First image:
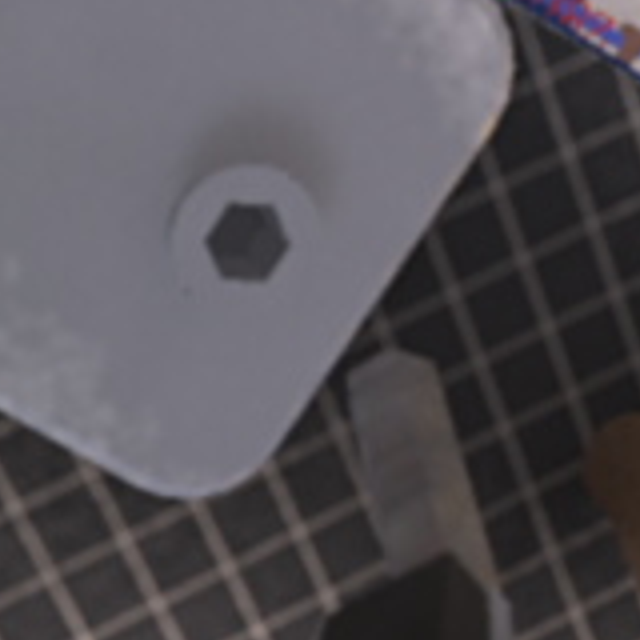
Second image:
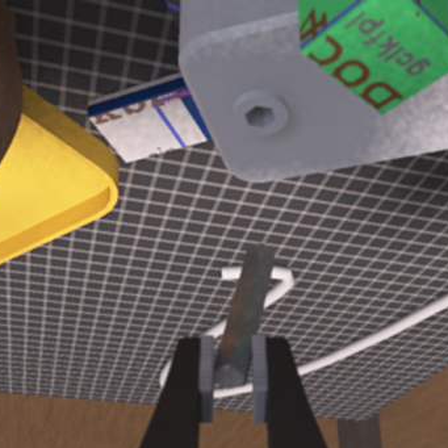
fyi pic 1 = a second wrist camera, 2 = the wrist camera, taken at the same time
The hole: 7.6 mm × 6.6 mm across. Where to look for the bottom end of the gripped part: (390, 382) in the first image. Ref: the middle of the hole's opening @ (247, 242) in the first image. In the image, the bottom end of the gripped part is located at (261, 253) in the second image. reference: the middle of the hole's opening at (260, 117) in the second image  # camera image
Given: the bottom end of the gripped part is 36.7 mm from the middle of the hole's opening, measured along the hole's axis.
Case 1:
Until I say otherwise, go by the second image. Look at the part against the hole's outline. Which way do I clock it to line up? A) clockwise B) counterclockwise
B
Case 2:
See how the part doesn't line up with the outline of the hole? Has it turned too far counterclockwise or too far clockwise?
clockwise
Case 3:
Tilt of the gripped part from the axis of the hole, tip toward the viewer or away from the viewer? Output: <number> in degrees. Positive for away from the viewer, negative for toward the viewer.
19.4
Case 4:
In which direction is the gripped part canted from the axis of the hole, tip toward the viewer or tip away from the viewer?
Away
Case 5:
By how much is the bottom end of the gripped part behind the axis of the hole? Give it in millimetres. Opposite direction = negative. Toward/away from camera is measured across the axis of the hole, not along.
-0.1
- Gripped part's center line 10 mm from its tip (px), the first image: (416, 479)
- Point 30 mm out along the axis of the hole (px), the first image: (355, 347)
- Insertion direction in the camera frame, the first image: [-0.35, -0.39, 0.85]
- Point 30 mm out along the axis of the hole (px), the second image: (263, 226)
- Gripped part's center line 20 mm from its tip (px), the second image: (243, 321)
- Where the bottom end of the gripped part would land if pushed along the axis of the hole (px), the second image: (257, 116)
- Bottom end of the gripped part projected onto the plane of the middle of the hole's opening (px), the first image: (252, 248)
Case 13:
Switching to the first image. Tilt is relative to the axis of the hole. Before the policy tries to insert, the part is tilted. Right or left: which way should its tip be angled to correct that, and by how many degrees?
Left, 7.6 degrees
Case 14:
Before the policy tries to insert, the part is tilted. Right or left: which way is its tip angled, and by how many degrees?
Right, 7.6 degrees
